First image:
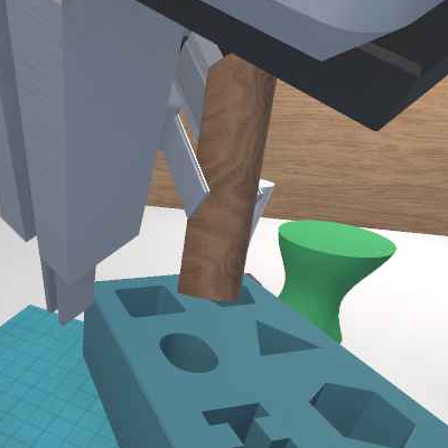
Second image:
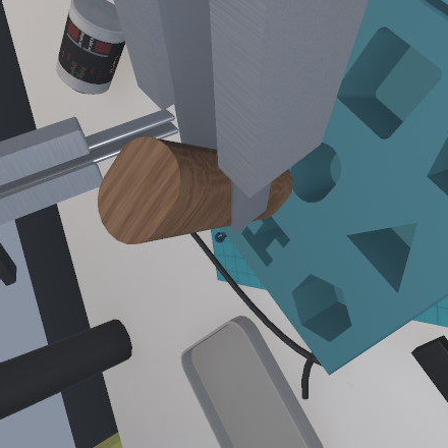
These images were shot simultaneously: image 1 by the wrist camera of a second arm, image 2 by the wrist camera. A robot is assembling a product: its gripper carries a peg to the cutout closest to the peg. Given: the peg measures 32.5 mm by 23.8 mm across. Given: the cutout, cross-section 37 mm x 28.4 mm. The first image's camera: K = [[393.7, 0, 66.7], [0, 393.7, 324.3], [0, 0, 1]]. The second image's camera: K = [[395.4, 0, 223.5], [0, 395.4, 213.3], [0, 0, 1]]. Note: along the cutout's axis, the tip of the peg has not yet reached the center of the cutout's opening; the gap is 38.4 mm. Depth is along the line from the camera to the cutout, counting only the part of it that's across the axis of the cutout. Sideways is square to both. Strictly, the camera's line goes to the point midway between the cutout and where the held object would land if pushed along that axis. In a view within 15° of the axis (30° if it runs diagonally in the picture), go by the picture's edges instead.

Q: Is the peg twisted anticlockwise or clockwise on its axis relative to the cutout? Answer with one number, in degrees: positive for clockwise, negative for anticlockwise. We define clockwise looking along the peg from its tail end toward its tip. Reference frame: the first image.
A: -3
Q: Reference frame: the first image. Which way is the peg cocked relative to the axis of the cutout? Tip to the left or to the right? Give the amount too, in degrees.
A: right, 4°
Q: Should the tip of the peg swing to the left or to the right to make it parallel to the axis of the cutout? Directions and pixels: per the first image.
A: left
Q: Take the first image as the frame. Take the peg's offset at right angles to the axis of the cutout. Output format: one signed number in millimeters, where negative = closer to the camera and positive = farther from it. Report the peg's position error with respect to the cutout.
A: -4.6
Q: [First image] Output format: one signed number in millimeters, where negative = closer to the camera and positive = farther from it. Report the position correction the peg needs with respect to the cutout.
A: 4.6
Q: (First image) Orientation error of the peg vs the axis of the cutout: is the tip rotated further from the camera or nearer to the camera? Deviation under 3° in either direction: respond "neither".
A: nearer
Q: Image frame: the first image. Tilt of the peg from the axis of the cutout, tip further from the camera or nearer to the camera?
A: nearer
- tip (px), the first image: [206, 296]
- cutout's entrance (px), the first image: [188, 351]
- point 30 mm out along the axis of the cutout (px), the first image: [198, 305]
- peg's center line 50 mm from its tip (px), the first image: [223, 190]
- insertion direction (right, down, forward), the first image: [-0.01, 0.84, 0.55]
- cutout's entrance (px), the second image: [314, 173]
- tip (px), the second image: [265, 189]
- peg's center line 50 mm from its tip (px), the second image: [220, 190]
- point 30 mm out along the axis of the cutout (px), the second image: [281, 180]
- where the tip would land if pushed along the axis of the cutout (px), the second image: [308, 180]
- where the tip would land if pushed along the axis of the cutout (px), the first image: [192, 357]
